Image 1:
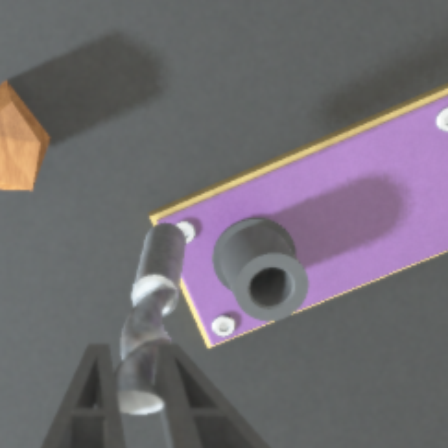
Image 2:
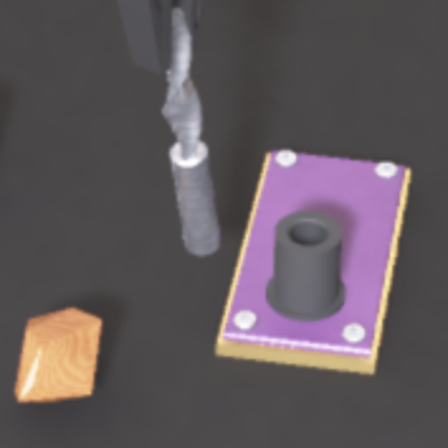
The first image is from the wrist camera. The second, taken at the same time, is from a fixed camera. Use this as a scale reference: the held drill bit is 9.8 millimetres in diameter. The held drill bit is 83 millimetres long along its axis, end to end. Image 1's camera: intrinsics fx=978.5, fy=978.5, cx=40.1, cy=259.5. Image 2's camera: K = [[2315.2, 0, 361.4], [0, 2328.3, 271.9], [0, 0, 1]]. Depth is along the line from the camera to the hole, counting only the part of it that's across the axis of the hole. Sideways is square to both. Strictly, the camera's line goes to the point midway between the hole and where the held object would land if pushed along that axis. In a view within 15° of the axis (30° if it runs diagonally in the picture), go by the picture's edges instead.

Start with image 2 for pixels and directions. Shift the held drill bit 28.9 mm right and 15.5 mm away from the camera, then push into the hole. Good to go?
No. Tilt the held drill bit's tail end 6° right and 9° away from the camera, pivoting on its leading end. Then make that move, and slide it straight in.
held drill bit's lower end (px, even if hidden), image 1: [166, 240]
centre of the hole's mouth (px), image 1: [271, 287]
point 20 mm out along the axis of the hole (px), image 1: [290, 319]
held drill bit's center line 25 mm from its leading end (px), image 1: [158, 277]
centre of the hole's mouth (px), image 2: [308, 231]
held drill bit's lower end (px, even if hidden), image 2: [203, 244]
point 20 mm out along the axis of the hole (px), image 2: [310, 175]
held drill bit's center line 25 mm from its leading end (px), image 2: [193, 181]
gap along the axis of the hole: 7.5 mm
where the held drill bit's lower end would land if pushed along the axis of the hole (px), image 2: [203, 265]
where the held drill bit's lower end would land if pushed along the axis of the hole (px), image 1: [162, 230]
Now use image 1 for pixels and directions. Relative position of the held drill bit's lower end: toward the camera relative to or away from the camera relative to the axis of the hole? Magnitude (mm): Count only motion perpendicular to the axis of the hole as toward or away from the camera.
27.1 mm toward
